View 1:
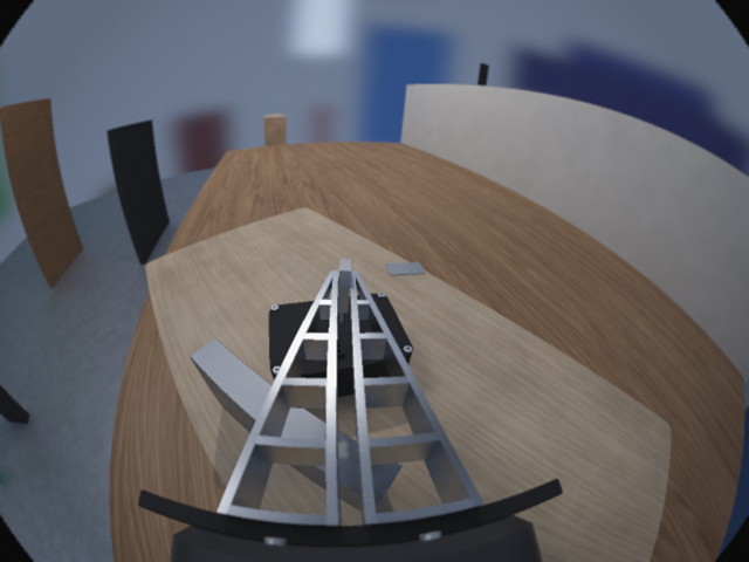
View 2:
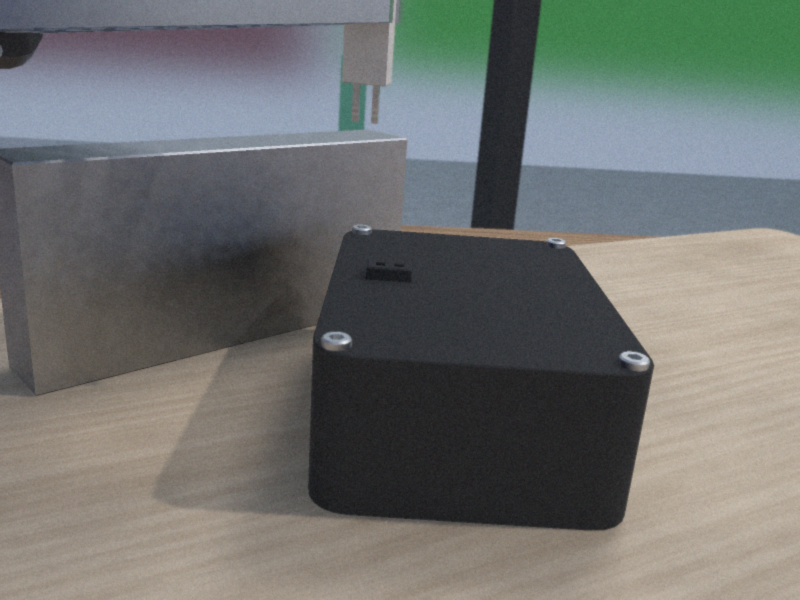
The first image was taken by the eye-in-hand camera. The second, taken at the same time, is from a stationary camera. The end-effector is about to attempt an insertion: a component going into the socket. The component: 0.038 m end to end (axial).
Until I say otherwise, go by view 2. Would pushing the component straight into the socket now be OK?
Not yet. Swing the component's upper end 3° farther from the camera, pivoting on its leading end. Roll it 11° counterclockwise, as seen from its upper end. Move the component 8.8 mm right. Then guide it straight in.

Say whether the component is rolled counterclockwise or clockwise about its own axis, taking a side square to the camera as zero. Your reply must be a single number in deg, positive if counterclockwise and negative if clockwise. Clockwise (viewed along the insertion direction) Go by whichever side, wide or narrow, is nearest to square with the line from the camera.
-14

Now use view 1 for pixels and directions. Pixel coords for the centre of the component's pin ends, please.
(341, 318)

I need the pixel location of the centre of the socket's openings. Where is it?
(338, 348)

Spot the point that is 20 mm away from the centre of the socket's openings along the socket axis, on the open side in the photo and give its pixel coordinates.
(338, 328)

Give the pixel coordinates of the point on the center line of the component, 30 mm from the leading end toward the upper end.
(344, 277)

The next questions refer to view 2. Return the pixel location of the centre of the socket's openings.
(389, 264)

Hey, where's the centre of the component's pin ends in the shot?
(364, 122)

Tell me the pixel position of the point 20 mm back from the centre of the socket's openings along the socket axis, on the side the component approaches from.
(394, 192)

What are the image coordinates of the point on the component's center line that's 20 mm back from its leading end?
(369, 40)

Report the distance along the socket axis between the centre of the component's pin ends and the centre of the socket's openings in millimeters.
37.6 mm

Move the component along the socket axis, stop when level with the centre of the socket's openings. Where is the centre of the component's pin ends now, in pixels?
(357, 262)

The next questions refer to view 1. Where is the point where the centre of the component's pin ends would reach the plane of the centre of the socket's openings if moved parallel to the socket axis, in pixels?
(341, 357)
